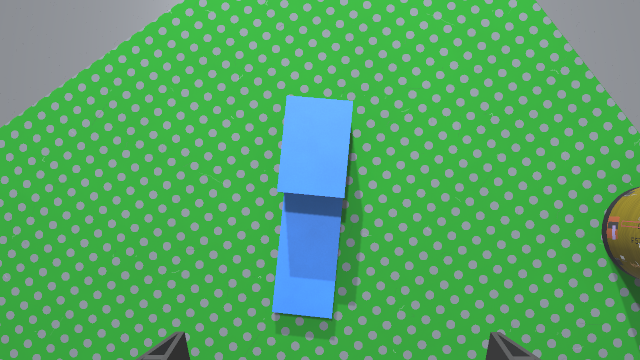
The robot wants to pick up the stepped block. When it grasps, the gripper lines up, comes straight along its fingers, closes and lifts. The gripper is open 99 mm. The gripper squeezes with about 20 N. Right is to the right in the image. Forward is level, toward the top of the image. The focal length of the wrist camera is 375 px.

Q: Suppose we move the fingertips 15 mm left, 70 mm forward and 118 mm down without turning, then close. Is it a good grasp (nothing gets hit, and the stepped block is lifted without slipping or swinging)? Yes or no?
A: Yes
